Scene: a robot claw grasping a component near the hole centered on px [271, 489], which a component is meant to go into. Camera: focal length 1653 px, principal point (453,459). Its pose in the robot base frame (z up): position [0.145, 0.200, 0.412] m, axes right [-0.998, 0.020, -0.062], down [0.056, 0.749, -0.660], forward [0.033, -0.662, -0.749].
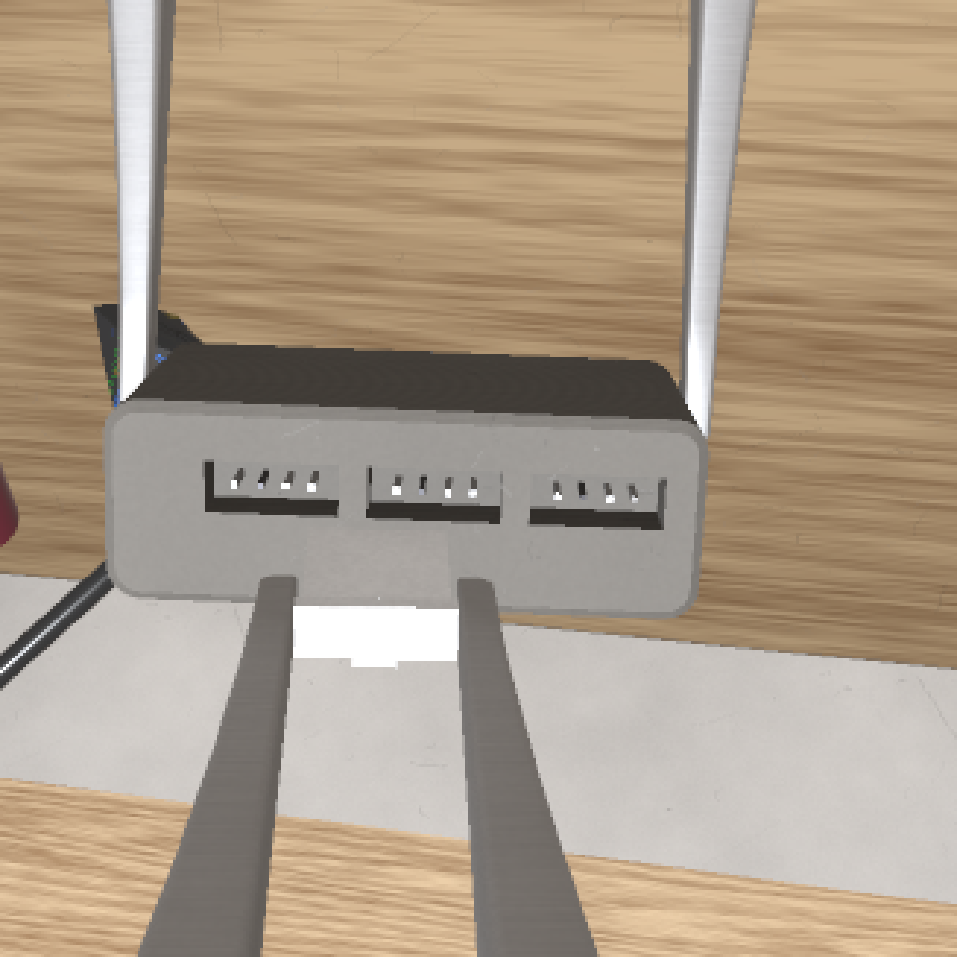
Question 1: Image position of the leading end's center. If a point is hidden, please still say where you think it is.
(377,550)

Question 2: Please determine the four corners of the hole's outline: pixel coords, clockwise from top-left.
(204,460), (339,466), (338,517), (204,512)

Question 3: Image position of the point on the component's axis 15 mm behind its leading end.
(376,617)

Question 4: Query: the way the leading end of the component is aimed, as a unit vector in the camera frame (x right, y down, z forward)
[-0.03, -0.41, 0.91]

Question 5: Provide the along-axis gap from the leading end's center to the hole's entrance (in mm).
10 mm

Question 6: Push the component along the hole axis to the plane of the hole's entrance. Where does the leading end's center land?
(383,523)

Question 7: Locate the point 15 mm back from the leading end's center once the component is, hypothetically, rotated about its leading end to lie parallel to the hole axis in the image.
(368,594)

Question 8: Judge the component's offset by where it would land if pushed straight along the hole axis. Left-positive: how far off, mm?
-14 mm

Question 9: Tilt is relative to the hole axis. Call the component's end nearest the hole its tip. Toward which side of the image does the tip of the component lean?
Left

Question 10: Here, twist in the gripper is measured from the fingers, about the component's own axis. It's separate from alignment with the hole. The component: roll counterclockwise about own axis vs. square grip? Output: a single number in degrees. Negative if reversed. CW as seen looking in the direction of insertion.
0

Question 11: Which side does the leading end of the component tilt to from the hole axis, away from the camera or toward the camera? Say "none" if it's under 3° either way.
Toward

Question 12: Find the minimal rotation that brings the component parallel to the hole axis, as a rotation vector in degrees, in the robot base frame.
[10, 1, -2]

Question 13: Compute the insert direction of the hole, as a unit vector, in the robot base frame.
[0.00, -0.83, -0.56]

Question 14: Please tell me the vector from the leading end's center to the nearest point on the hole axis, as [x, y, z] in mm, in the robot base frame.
[12.6, -2.8, 4.0]

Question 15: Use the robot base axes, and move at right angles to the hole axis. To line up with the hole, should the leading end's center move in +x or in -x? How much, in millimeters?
+x, 13 mm
